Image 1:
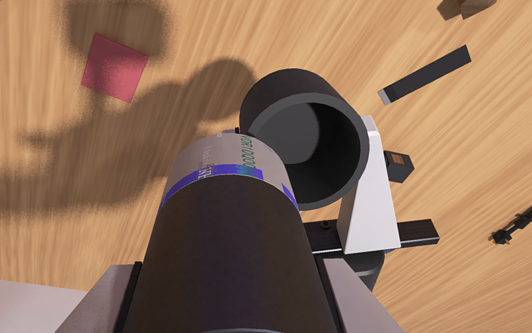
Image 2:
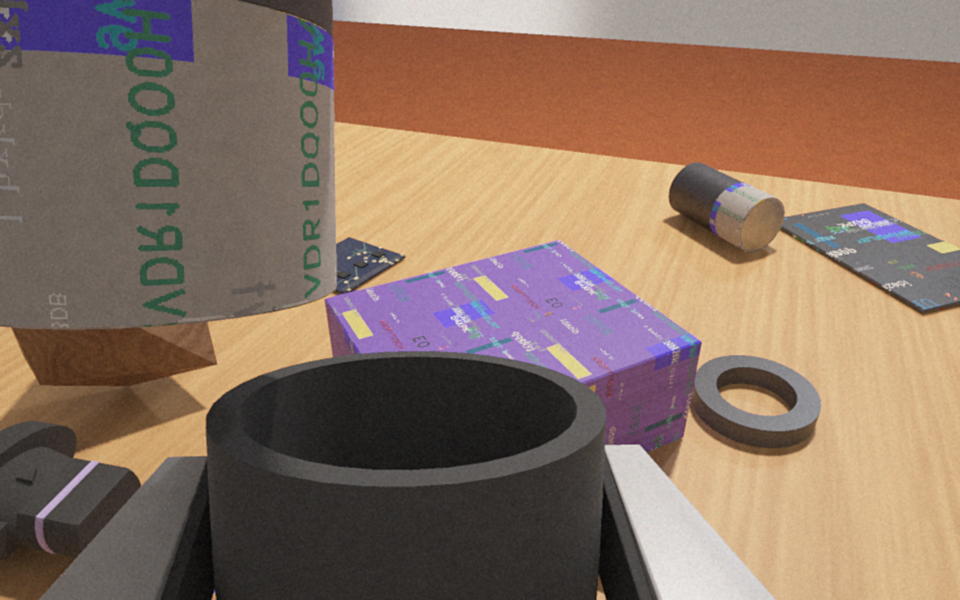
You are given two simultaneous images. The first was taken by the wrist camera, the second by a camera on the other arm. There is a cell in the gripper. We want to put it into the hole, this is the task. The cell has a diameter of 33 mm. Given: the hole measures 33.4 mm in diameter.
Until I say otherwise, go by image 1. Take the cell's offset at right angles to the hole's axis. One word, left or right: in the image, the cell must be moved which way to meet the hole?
right
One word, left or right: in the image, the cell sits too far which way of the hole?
left
